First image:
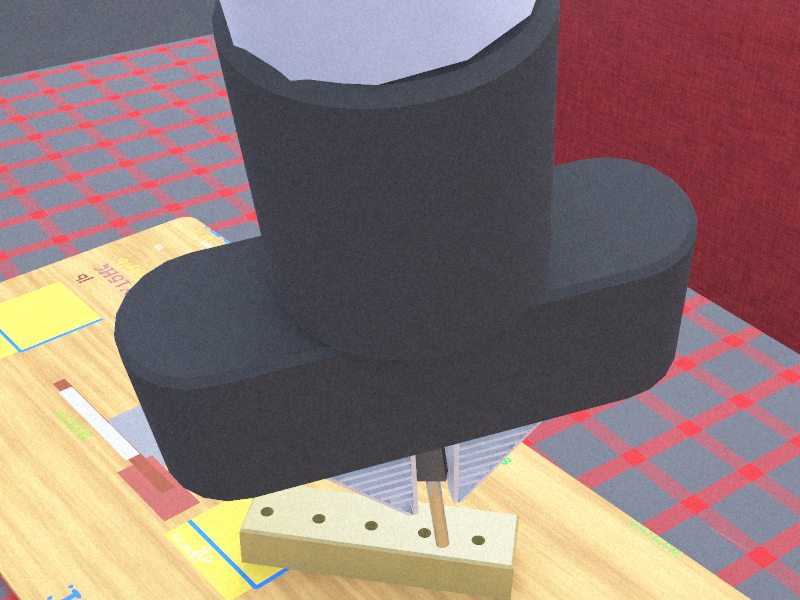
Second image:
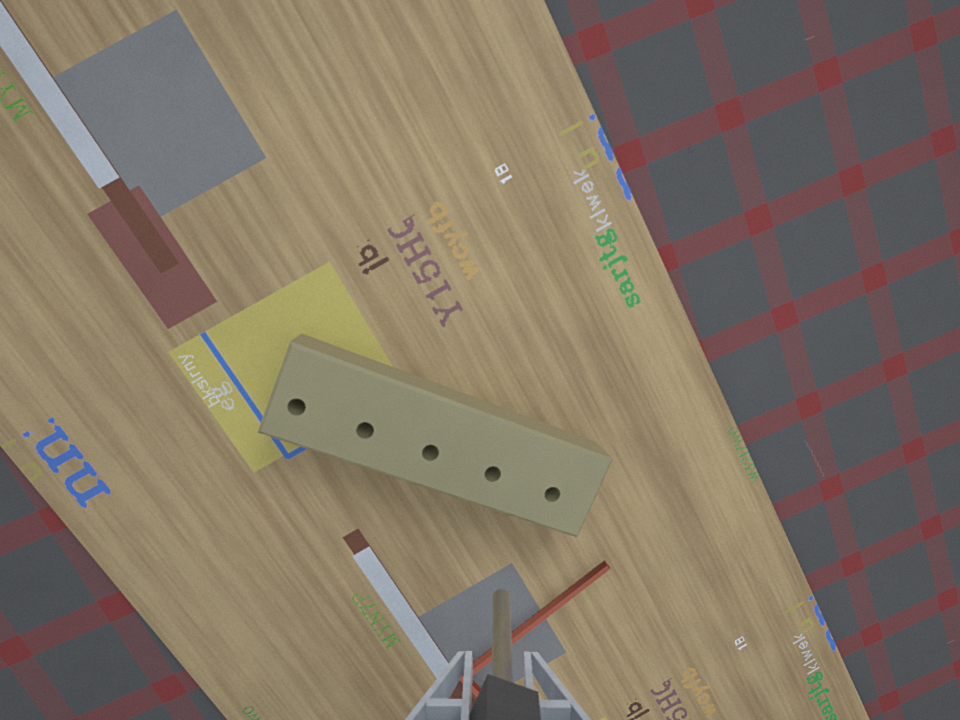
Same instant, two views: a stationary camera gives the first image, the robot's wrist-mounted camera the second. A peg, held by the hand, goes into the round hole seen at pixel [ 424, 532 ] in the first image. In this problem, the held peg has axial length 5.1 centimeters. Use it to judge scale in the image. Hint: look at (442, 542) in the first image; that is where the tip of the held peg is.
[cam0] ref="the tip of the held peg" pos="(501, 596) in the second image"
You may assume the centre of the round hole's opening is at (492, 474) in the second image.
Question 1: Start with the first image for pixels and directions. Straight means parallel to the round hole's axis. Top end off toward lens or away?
toward
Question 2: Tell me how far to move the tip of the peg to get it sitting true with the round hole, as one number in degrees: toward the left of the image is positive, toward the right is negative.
8°
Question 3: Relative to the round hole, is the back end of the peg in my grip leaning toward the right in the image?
No
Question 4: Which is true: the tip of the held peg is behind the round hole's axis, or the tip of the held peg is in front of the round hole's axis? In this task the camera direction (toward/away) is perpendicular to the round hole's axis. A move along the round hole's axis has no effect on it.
in front
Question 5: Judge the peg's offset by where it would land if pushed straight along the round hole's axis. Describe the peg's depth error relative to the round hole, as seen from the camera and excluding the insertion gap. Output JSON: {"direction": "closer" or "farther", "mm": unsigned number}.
{"direction": "closer", "mm": 25.7}
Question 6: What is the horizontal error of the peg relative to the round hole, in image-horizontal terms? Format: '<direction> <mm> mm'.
right 6.6 mm
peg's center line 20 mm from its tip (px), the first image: (436, 502)
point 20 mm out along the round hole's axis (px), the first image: (426, 493)
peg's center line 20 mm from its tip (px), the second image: (502, 649)
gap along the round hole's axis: 21.7 mm
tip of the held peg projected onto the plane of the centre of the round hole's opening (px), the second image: (489, 554)
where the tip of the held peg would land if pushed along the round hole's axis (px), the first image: (440, 586)
